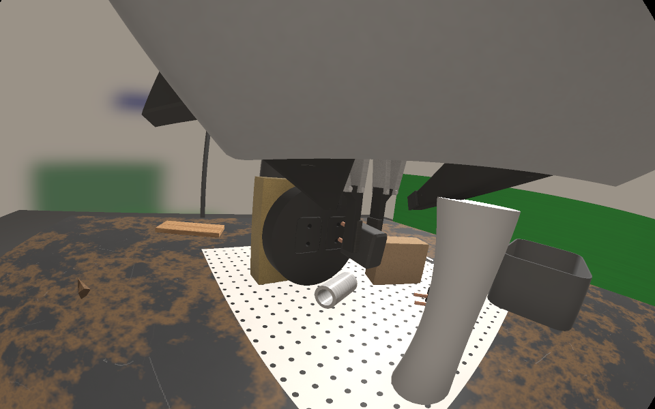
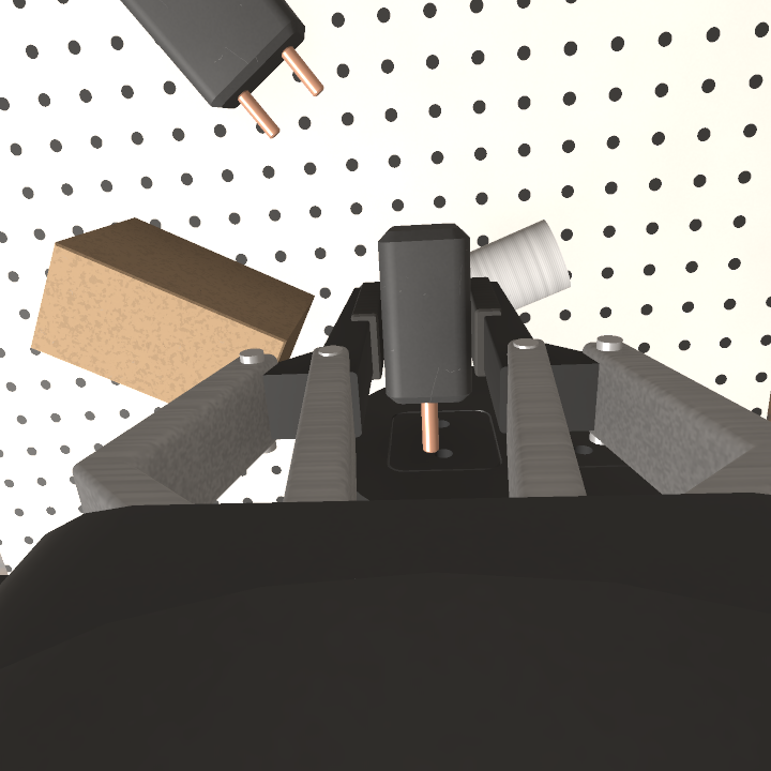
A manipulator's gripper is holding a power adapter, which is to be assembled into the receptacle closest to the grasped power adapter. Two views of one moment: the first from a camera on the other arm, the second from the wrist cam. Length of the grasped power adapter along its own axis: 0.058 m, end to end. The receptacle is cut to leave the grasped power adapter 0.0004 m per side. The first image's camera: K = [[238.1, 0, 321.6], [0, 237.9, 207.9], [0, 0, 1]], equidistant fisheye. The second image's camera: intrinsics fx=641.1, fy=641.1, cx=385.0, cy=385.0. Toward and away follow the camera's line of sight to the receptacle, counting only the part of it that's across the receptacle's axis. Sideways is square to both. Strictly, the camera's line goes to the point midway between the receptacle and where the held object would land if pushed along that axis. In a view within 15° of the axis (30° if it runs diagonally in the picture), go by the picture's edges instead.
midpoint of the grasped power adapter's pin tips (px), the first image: [340, 231]
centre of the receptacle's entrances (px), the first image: [337, 233]
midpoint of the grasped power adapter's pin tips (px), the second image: [430, 437]
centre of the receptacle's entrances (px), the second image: [442, 438]
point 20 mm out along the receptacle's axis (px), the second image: [440, 373]
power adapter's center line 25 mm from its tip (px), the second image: [427, 352]
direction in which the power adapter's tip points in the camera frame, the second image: [0.05, 0.96, 0.28]
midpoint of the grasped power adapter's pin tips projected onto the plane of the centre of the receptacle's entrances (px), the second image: [430, 441]
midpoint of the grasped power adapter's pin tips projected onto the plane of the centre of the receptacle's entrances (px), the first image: [339, 231]
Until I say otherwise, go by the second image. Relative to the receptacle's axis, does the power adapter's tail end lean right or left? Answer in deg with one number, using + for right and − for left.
0
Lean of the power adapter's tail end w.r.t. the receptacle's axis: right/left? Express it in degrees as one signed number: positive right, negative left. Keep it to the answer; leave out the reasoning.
0
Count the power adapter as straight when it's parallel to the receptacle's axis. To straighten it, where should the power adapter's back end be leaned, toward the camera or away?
It should be leaned toward the camera.
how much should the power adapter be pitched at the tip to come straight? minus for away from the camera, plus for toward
-5°
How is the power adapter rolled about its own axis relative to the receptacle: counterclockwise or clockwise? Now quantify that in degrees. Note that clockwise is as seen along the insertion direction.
0°
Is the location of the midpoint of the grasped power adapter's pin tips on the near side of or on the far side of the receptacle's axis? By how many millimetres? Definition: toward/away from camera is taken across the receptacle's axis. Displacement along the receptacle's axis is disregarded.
2 mm to the near side
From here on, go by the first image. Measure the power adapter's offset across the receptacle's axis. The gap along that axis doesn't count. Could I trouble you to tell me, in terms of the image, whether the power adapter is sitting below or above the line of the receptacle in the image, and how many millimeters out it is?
Above, 3 mm
